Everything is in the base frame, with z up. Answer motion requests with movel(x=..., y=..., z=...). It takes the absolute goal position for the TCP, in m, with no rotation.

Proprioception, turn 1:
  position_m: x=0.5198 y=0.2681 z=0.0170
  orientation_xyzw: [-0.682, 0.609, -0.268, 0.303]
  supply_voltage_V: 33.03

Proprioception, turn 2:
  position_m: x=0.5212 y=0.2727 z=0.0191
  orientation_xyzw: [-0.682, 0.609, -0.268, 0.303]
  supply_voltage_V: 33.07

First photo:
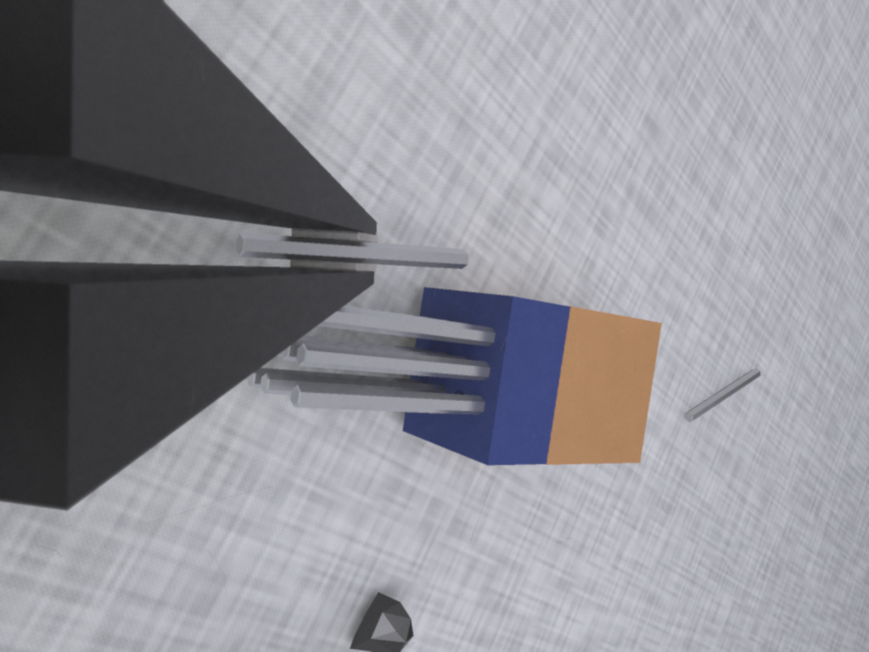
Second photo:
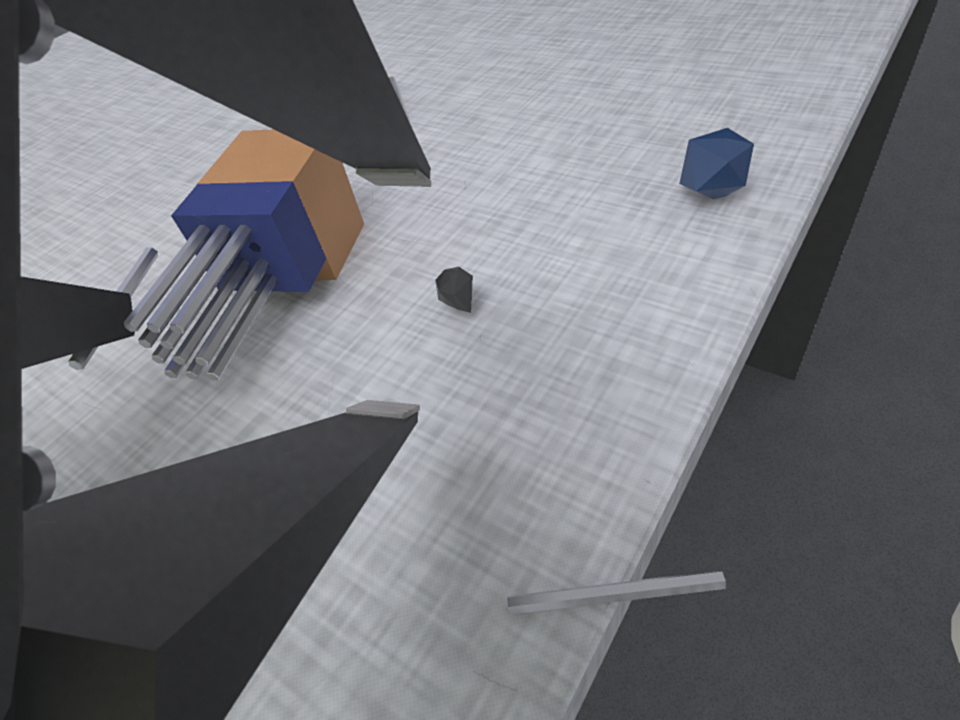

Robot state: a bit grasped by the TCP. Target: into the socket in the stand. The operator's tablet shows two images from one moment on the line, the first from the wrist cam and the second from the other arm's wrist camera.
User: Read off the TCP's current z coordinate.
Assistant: 0.0191
